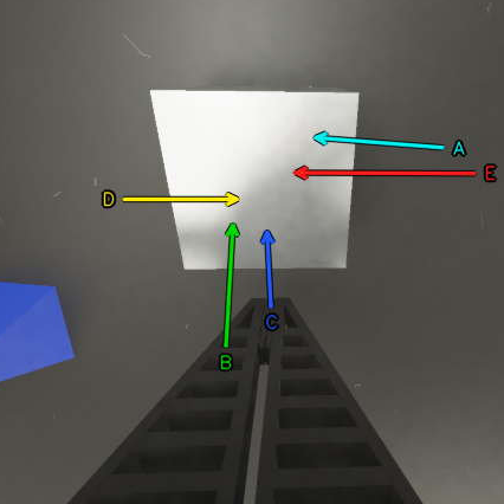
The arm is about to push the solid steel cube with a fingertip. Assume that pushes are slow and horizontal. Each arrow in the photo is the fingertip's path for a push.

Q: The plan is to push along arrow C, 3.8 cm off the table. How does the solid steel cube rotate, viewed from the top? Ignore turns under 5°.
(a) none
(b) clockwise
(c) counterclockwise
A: a
